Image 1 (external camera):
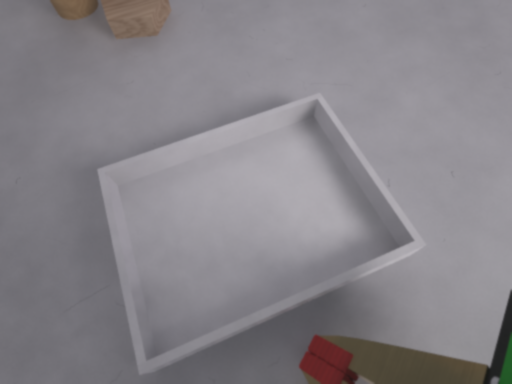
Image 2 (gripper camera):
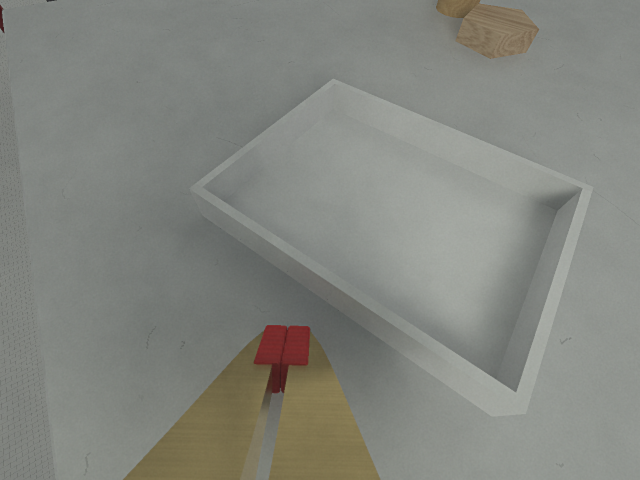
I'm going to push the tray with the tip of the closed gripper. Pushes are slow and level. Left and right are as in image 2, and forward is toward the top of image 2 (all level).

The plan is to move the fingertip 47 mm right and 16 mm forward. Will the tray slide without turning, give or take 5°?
No.

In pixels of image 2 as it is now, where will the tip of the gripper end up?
(404, 299)

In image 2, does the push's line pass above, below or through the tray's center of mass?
Below it
